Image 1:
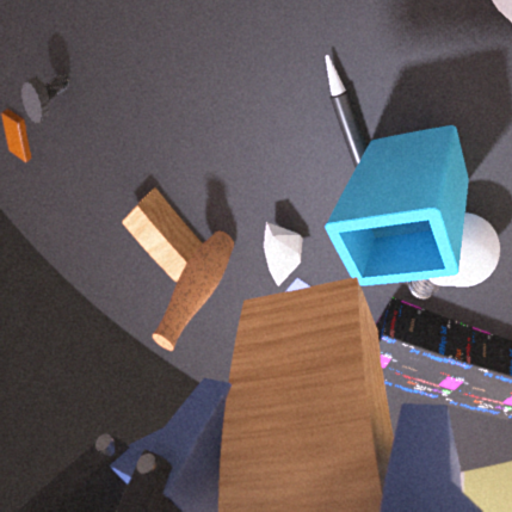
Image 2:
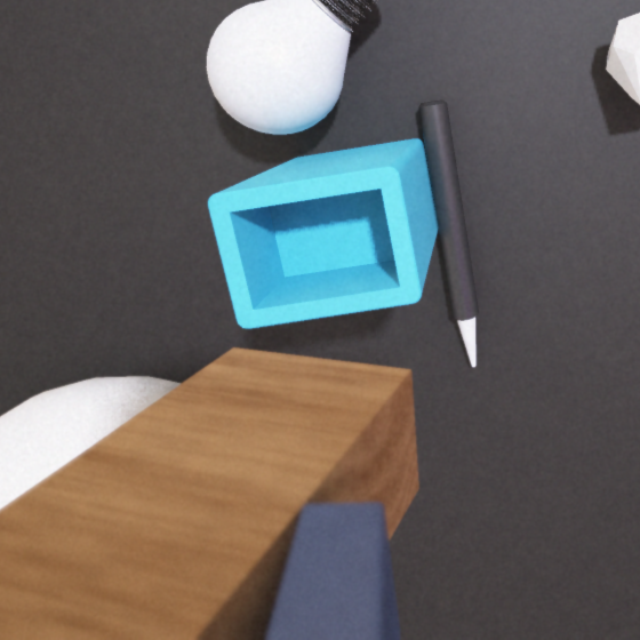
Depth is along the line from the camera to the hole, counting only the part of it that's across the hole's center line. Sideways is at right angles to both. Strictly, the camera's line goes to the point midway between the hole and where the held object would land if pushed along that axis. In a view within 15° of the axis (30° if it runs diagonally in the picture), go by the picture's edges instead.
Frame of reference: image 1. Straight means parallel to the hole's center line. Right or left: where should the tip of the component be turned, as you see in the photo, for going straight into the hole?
right

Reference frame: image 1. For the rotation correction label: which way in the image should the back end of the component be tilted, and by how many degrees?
Left, 14°

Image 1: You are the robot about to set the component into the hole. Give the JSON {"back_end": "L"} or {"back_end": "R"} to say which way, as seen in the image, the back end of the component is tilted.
{"back_end": "R"}

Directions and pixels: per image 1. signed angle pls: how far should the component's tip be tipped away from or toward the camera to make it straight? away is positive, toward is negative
-10°

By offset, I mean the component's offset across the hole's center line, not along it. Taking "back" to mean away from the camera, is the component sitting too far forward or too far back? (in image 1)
too far forward

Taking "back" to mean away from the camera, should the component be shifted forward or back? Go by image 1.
back

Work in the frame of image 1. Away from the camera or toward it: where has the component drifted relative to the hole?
Toward it

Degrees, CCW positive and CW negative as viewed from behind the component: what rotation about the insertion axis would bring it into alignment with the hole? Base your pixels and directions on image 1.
8°

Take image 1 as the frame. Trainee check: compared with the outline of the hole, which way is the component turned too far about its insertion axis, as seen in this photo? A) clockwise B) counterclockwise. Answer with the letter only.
A

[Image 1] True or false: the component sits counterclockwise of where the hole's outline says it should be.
False.

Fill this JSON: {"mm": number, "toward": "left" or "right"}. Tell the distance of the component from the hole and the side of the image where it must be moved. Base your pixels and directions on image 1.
{"mm": 17.6, "toward": "right"}
